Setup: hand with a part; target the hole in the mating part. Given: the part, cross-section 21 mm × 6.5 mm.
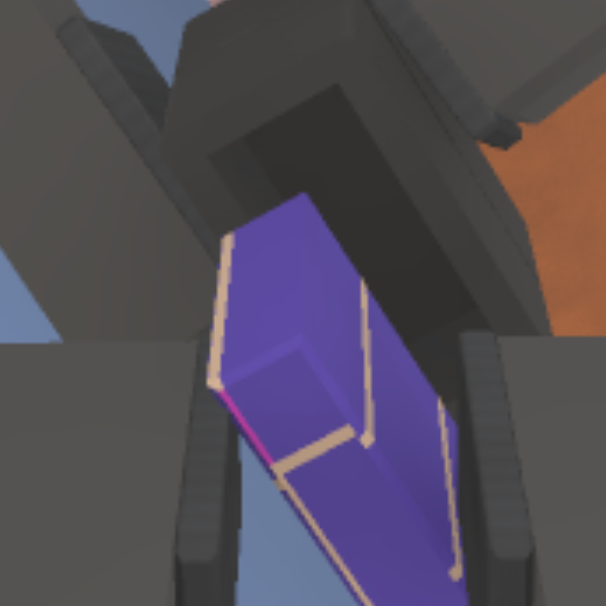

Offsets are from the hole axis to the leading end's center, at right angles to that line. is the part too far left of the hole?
yes

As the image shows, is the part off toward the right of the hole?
No

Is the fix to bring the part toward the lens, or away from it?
Toward the lens, 4.0 mm.

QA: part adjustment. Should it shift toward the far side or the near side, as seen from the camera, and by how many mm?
Near side, 4.0 mm

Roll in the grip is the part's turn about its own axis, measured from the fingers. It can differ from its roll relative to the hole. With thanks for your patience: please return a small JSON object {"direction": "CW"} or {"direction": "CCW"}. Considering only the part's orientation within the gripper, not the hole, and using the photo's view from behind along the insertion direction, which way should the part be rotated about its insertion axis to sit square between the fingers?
{"direction": "CW"}
